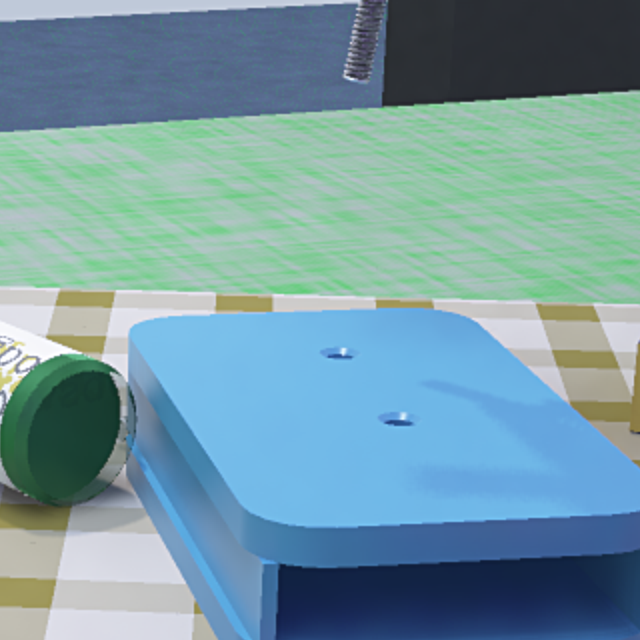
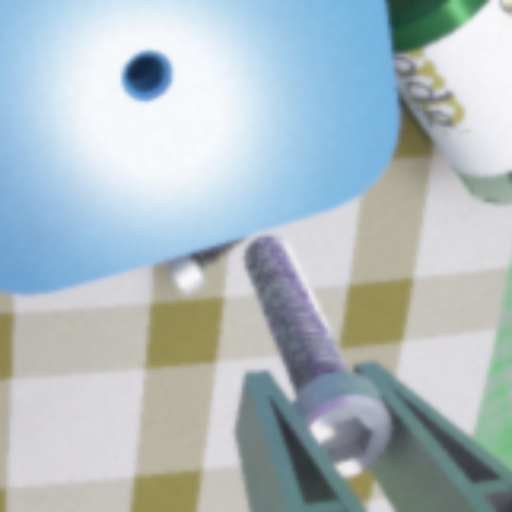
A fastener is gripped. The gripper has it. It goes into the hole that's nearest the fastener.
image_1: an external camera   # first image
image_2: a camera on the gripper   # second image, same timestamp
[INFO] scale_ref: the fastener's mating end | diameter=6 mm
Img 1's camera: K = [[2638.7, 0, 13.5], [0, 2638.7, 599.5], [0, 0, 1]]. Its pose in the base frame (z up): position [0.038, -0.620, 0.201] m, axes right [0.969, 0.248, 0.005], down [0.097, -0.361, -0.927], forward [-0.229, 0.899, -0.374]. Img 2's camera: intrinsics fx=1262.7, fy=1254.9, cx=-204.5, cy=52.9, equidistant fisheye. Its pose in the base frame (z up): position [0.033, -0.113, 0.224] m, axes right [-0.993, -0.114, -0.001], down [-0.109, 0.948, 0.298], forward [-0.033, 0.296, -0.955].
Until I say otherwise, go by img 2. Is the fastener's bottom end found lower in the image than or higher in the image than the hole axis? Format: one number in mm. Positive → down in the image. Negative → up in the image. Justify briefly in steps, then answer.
Leading end at [266, 255], hole at [147, 76]
Gap along the axis ≈ 60.1 mm
Pushed straight in, it lands at [143, 93]
Its miss has a component of 17.9 px down in the image
Scale that way ≈ 5.79 px/mm
Offset = 17.9 / 5.79 = 3.1 mm
Answer: +3.1

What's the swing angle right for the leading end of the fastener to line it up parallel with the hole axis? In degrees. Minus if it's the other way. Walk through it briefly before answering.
Leading end at [266, 255]
30 mm back along its center line: [320, 378]
If it were straight, that would be at [360, 384]
The difference has a component of 40.8 px left
At about 8.86 px/mm, that's 40.8 / 8.86 = 4.6 mm
Its rear end leans asin(4.6 / 30) = 9° that way, so its leading end points right
Answer: -9

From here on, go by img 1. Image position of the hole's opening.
[340, 353]

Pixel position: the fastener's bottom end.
[356, 79]

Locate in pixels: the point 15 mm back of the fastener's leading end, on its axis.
[370, 10]

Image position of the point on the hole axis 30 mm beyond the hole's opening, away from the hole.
[347, 220]

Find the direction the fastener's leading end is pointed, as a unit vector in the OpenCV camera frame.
[-0.15, 0.90, 0.41]

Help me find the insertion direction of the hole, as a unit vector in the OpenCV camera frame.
[0.00, 0.93, 0.37]

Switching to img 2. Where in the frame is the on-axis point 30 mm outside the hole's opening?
[201, 142]

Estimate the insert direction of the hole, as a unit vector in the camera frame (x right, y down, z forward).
[0.00, -0.30, 0.95]

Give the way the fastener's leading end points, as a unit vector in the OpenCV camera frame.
[0.15, -0.27, 0.95]

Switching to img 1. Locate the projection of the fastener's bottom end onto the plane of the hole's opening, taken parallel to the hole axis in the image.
[342, 349]

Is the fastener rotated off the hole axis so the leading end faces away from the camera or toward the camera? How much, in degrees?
away, 2 degrees
